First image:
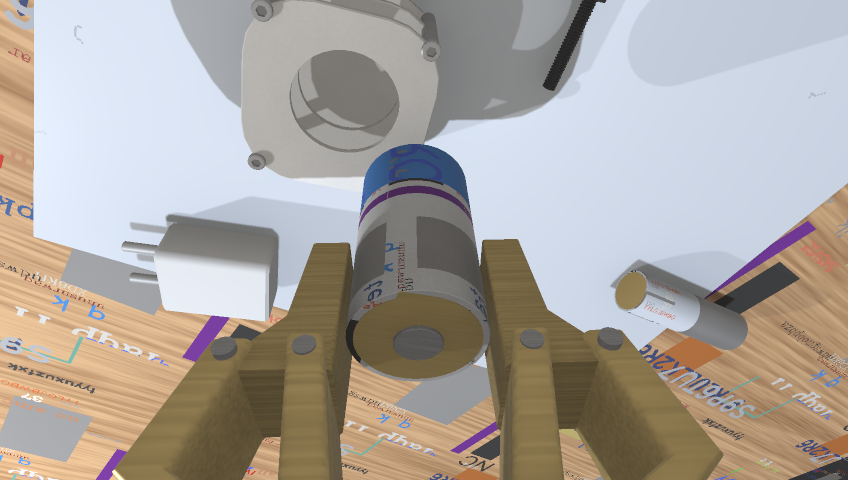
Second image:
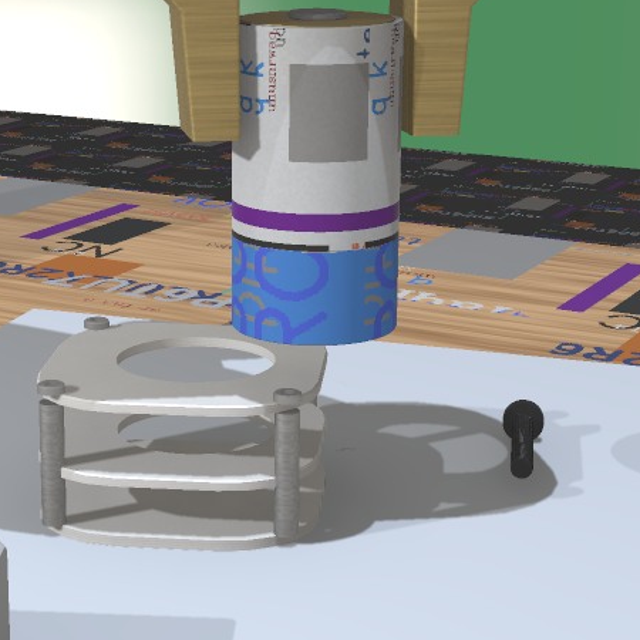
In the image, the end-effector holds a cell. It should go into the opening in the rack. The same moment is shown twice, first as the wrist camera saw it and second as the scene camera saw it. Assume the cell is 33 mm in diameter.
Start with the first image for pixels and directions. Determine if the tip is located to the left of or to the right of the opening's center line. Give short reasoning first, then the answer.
Tip at [415, 188], opening at [345, 104]
Gap along the axis ≈ 13.1 mm
Pushed straight in, it lands at [414, 166]
Its miss has a component of 74.1 px to the right
Scale that way ≈ 3.08 px/mm
Offset = 74.1 / 3.08 = 24.1 mm
So: Right
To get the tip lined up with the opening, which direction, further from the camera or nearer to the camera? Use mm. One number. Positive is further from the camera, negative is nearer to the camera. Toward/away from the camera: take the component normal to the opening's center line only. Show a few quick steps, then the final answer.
The first image: tip at [415, 188], opening at [345, 104]
The second image: tip at [313, 324], opening at [195, 358]
Let g be the gap along the axis, d the offset away from the first image's camera, and s the offset to the right in the first image
s ≈ 24.1 mm
In the first image it looks 19.7 mm out along the axis: 0.44 g + 0.89 d - 0.15 s = 19.7
In the second image it looks 6.8 mm out along the axis: 0.96 g - 0.28 d - 0.01 s = 6.8
Solving: g = 13.1 mm, d = 19.7 mm
So: -19.7
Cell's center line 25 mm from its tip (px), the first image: [416, 238]
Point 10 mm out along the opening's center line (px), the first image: [341, 119]
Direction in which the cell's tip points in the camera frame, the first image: [-0.03, -0.65, 0.76]
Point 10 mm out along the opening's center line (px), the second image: [195, 313]
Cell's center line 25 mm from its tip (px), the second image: [315, 201]
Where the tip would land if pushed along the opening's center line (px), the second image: [313, 387]
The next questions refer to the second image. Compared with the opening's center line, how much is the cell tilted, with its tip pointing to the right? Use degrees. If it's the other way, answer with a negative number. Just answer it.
0
